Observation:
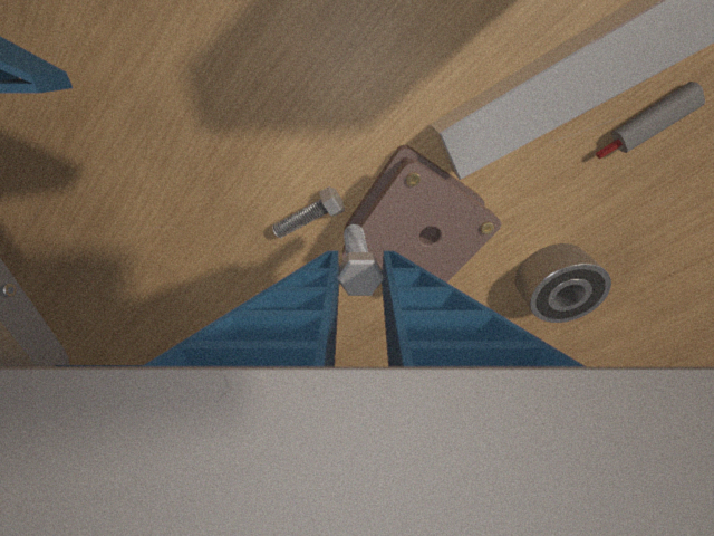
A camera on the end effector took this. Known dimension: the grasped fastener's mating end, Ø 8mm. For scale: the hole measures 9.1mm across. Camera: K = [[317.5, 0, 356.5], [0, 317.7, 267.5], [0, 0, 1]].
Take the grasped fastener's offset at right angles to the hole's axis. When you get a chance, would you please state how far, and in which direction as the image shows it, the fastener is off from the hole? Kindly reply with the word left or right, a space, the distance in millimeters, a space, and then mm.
left 30.5 mm
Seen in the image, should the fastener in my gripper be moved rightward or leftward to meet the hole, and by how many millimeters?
Rightward, 30.5 mm
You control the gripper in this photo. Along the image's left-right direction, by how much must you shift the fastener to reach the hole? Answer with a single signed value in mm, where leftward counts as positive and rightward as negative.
-30.5 mm
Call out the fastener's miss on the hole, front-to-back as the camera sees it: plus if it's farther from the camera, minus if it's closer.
-13.9 mm
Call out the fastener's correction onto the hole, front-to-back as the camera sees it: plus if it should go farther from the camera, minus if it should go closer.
+13.9 mm
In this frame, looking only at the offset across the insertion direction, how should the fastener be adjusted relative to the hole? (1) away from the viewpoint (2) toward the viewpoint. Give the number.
1
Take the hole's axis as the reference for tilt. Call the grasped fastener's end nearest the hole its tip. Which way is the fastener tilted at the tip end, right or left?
Left
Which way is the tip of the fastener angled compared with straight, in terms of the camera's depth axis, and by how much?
Away from the camera, 5°
